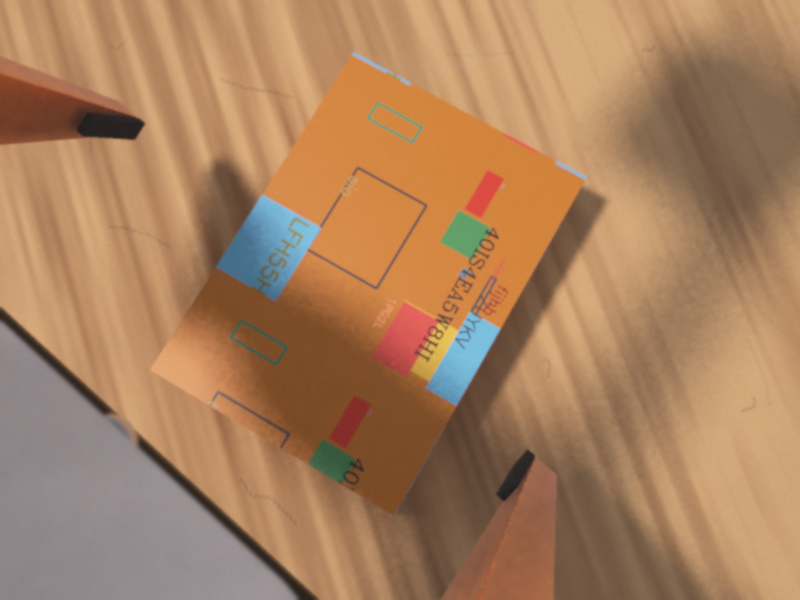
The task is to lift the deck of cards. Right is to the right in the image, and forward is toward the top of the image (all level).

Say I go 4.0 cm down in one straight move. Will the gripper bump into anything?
Yes.
